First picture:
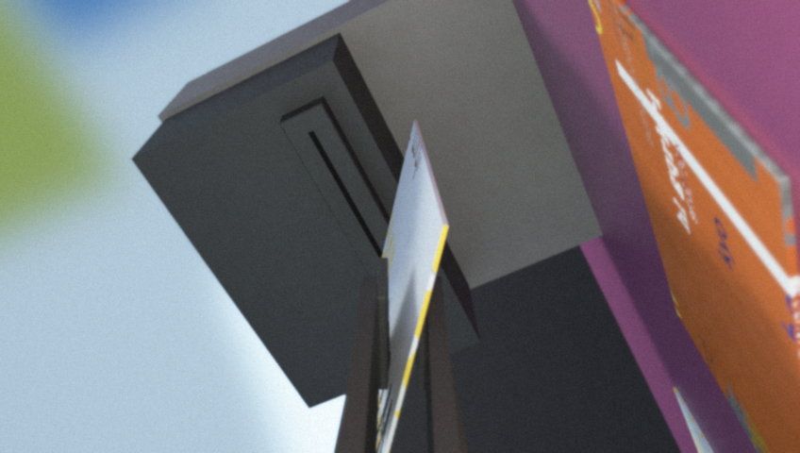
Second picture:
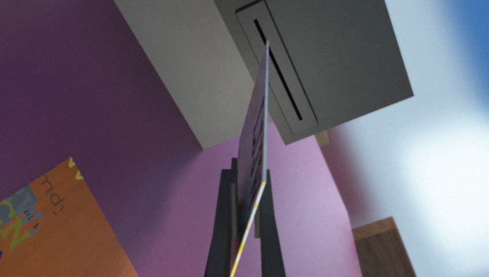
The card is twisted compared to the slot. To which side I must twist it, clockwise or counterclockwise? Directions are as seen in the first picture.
Counterclockwise
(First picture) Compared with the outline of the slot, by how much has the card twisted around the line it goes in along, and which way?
Clockwise, 38.4°.
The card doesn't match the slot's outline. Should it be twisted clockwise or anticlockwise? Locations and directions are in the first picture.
anticlockwise
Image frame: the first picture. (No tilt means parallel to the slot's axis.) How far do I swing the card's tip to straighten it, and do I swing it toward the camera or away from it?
7.6°, toward the camera
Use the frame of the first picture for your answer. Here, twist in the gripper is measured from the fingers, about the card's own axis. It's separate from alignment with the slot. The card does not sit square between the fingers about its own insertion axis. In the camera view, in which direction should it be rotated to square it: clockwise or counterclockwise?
Counterclockwise
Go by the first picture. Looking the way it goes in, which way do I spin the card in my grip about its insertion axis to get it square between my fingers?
Counterclockwise
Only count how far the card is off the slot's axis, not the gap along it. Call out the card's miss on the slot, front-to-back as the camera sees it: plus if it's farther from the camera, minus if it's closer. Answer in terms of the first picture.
-6 mm
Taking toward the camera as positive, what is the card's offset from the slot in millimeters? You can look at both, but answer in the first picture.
6 mm
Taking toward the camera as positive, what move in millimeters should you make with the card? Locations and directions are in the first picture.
-6 mm
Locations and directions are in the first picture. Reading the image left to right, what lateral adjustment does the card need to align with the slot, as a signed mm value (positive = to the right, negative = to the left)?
-12 mm
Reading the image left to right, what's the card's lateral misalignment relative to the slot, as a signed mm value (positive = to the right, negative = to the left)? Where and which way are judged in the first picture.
+12 mm
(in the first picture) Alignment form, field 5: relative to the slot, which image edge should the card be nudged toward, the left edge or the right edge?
Left edge
